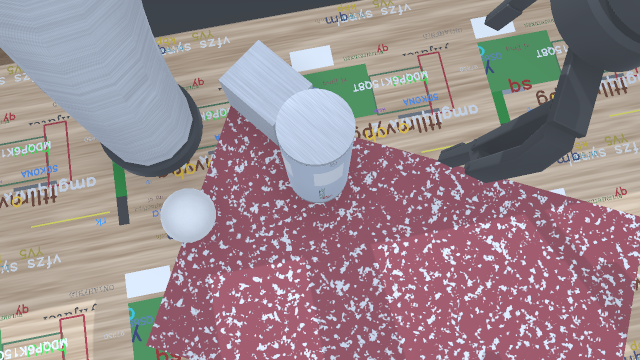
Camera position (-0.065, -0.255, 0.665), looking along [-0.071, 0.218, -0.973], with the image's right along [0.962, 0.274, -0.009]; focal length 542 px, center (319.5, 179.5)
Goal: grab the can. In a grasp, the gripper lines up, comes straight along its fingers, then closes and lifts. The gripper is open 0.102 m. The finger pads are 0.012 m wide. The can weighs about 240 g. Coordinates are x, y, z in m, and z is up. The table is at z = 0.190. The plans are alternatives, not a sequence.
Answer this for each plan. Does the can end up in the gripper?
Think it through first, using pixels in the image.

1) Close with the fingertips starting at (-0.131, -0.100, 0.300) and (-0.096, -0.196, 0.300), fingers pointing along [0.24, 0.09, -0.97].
Open fingertips: (296, 71) and (305, 209)
Their height above the table: 0.110 m
Way in: clear.
The fingers overlap it by 0.027 m from their tips.
Width at the pads: 0.051 m
Once gripped, the pads press on it about 10° from head-on.
Weight: about 240 g
Center of mass: (317, 153)
The pads can hold that.
Answer: Yes

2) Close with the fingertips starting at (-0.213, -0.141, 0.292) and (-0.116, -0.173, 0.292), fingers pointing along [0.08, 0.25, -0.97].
Open fingertips: (174, 98) and (288, 173)
Their height above the table: 0.102 m
Way in: a finger hits the can at (295, 168).
Answer: No

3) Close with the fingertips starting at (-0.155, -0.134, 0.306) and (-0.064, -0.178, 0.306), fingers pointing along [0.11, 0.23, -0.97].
Open fingertips: (249, 101) and (358, 196)
Their height above the table: 0.116 m
Way in: clear.
The fingers overlap it by 0.020 m from their tips.
Width at the pads: 0.049 m
Once gripped, the pads press on it about 15° from head-on.
Weight: about 240 g
Center of mass: (317, 153)
The pads can hold that.
Answer: Yes

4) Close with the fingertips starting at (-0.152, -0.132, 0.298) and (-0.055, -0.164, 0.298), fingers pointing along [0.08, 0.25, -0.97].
Open fingertips: (255, 105) and (375, 182)
Their height above the table: 0.108 m
Way in: clear.
The fingers overlap it by 0.028 m from their tips.
Width at the pads: 0.052 m
Once gripped, the pads press on it head-on.
Weight: about 240 g
Center of mass: (317, 153)
The pads can hold that.
Answer: Yes

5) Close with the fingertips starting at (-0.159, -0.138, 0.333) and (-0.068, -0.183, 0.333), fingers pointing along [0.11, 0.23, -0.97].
Open fingertips: (235, 90) and (352, 192)
Their height above the table: 0.143 m
Way in: clear.
Between the pads: nothing. They close 0.008 m short of it.
Answer: No

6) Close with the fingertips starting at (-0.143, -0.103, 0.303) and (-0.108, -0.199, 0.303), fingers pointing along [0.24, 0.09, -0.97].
Open fingertips: (278, 69) and (286, 208)
Their height above the table: 0.113 m
Way in: clear.
The fingers overlap it by 0.021 m from their tips.
They only catch its edge, so the first finger pushes it aside.
Answer: No
